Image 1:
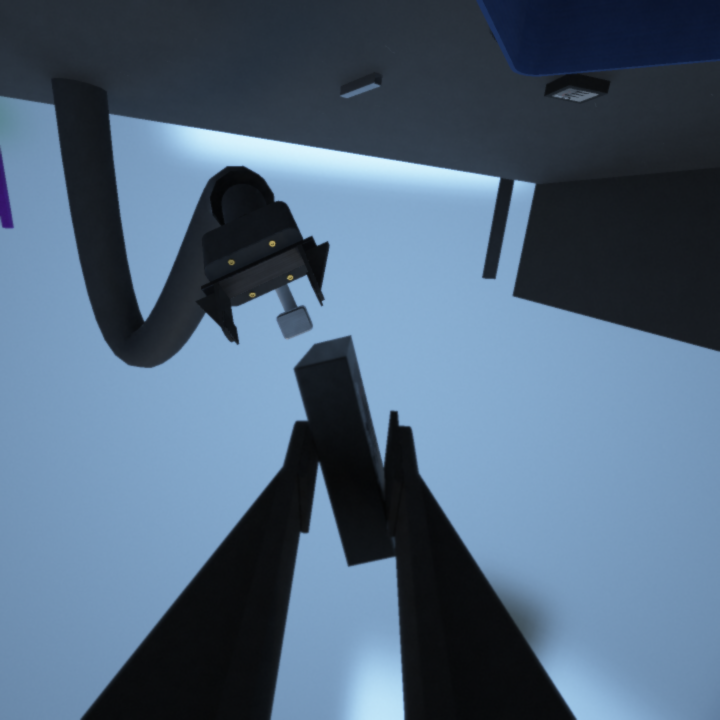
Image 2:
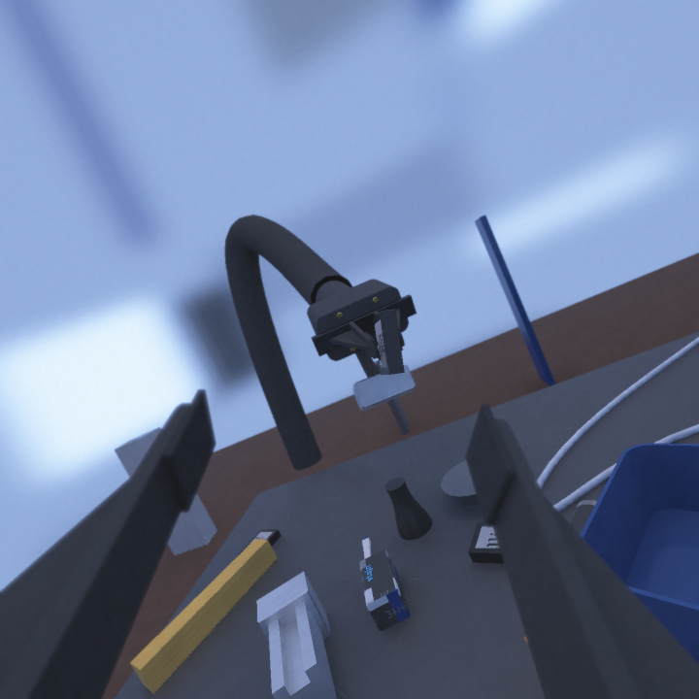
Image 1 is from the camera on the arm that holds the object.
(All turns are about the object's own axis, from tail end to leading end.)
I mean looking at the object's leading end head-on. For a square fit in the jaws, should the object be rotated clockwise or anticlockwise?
Anticlockwise
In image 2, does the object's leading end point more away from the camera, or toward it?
Toward
